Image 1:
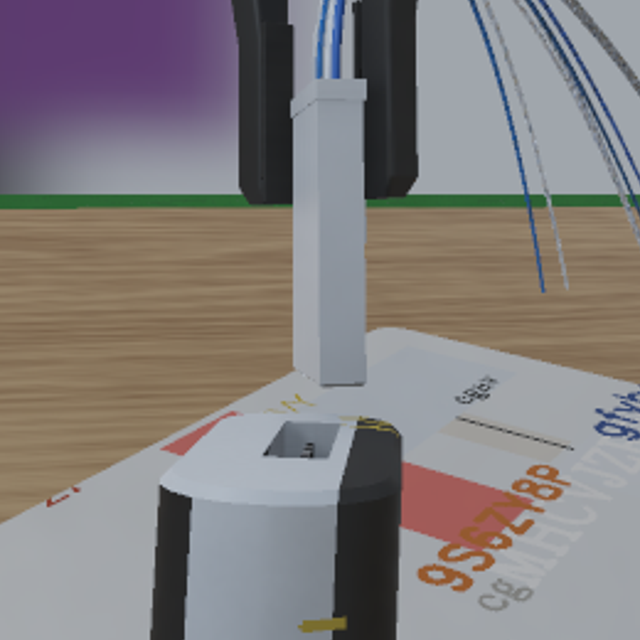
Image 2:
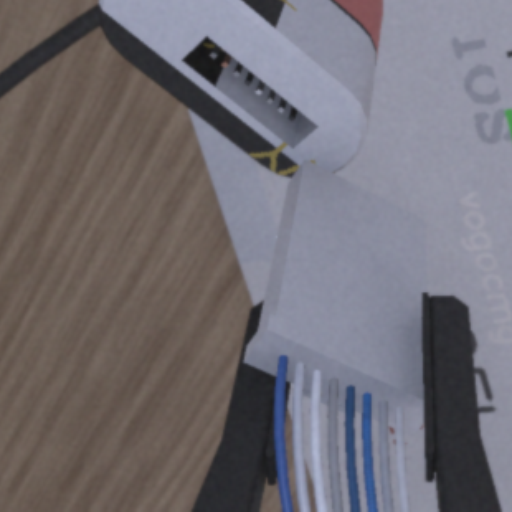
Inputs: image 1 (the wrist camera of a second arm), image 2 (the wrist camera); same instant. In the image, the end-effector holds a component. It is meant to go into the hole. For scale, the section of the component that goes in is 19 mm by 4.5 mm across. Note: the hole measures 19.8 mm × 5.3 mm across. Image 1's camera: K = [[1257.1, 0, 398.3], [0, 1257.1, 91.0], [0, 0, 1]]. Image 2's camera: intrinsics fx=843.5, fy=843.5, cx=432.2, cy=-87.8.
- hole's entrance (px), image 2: (251, 94)
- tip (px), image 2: (357, 200)
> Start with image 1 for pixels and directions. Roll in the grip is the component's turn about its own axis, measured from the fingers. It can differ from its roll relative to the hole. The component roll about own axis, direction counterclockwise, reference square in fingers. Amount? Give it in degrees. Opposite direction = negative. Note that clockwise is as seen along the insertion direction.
-32
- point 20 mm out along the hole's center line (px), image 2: (213, 195)
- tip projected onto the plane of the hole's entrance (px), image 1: (326, 408)
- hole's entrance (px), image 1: (304, 438)
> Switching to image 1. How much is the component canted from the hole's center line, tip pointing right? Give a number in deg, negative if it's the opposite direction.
3
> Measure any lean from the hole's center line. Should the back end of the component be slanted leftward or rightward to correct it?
It should be slanted rightward.
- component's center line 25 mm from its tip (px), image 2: (345, 349)
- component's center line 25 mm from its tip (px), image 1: (325, 133)
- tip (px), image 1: (327, 377)
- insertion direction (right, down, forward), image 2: [0.01, -0.37, 0.93]
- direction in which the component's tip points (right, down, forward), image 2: [-0.03, -0.33, 0.94]
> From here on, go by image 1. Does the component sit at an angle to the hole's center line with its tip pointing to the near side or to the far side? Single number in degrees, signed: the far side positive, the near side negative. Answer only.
0
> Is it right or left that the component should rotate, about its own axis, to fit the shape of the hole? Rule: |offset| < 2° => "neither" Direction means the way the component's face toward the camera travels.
left
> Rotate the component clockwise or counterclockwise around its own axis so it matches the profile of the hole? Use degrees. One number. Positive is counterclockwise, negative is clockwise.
-13
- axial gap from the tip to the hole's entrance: 3.1 mm
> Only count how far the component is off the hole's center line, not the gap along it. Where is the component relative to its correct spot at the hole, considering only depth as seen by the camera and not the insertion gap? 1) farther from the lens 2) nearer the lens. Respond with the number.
1
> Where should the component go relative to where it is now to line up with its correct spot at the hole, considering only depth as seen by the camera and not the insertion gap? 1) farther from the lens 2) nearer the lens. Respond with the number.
2
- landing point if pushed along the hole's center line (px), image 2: (359, 185)
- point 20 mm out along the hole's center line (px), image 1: (315, 204)
